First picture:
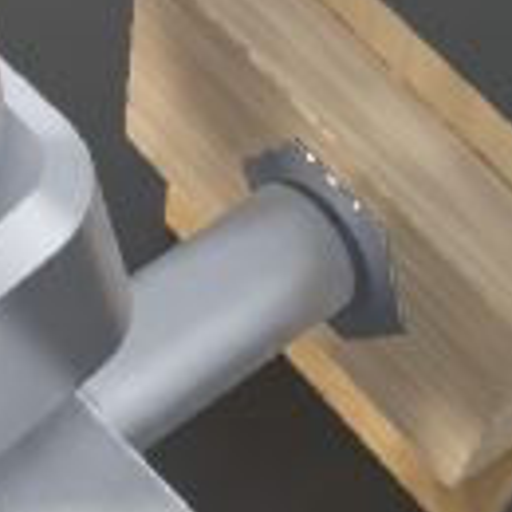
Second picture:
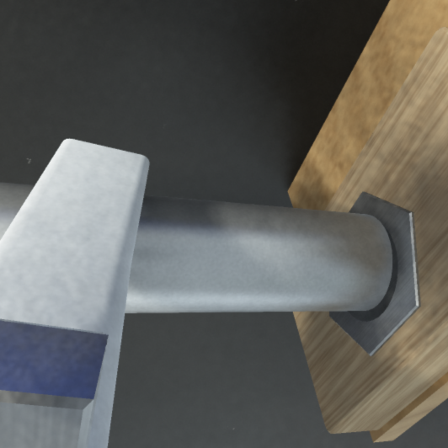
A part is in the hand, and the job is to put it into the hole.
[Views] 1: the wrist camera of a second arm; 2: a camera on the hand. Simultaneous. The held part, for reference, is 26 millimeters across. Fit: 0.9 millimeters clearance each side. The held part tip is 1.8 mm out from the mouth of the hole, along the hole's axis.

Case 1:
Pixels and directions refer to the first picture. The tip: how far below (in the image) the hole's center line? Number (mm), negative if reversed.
-1.7
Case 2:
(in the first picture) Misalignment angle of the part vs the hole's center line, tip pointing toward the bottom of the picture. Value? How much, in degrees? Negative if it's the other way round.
-1
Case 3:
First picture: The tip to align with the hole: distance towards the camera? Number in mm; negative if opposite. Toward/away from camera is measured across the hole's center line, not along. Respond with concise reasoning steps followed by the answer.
The first picture: tip at (303, 245), hole at (319, 246)
The second picture: tip at (362, 262), hole at (365, 270)
Let g be the gap along the axis, d the offset away from the first picture's camera, and s the offset downward in the first picture
s ≈ -1.7 mm
In the first picture it looks 2.3 mm out along the axis: 0.9 g + 0.43 d = 2.3
In the second picture it looks -2.1 mm across the axis (down is positive): -0.94 d + 0.35 s = -2.1
Solving: g = 1.8 mm, d = 1.6 mm
=> 1.6
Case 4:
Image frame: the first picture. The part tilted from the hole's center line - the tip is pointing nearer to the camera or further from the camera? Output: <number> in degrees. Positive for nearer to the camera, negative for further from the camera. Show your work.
If it were straight, the part would be seen about 65° from end-on
It's seen about 63° from end-on
Its back end leans 65 - 63 = 2° nearer to the camera, so its tip points further from the camera
=> -2
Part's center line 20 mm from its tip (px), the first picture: (220, 304)
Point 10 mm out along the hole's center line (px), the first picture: (277, 275)
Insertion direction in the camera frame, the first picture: [0.81, -0.52, 0.27]
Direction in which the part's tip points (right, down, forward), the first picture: [0.79, -0.54, 0.31]
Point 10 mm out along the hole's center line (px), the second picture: (334, 267)
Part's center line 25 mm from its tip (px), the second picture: (278, 258)
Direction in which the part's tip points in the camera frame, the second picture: [0.91, 0.07, 0.41]
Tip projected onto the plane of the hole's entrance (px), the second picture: (368, 262)
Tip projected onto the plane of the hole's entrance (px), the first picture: (311, 240)
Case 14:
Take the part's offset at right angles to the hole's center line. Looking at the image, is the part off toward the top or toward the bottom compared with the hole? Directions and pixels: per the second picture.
It's off toward the top of the image.
